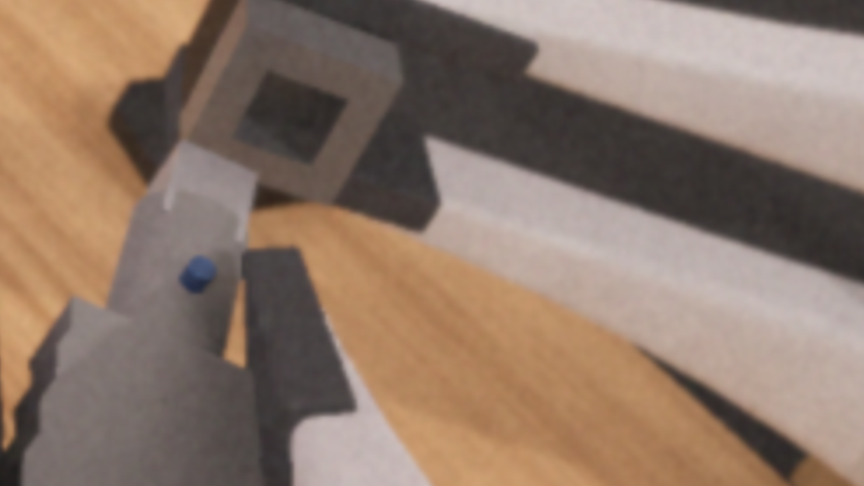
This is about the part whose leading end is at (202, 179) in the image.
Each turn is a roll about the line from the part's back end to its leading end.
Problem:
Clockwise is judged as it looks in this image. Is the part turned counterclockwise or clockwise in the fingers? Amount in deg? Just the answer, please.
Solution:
25 degrees clockwise
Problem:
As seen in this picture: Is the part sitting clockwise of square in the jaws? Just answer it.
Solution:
yes
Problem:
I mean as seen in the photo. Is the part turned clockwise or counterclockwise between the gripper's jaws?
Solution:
clockwise
